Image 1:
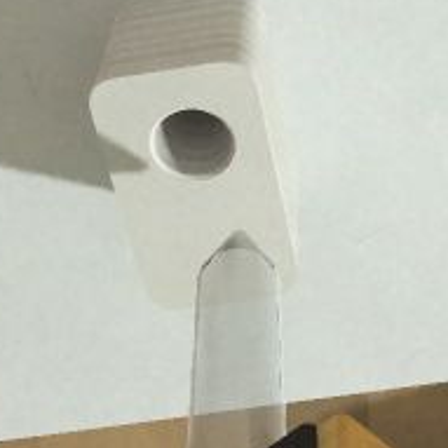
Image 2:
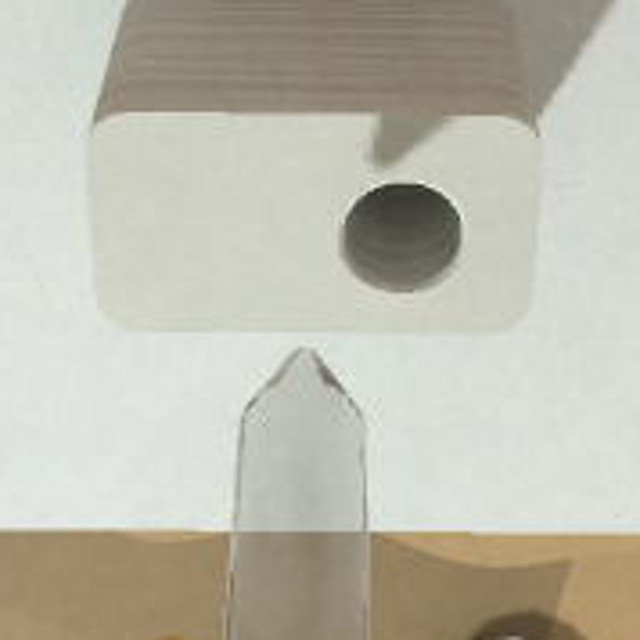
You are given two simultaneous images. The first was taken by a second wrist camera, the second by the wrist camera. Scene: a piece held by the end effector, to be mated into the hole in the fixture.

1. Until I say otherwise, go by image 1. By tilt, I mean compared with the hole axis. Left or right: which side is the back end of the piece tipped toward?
Right

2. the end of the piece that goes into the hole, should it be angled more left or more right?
right

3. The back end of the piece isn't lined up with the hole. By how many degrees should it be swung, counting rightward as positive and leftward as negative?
-2°

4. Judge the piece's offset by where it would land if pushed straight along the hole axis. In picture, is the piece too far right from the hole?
Yes

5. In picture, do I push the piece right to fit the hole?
No

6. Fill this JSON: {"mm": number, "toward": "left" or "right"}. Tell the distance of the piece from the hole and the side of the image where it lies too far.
{"mm": 9, "toward": "right"}

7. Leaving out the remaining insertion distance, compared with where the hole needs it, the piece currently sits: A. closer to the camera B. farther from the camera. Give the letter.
B
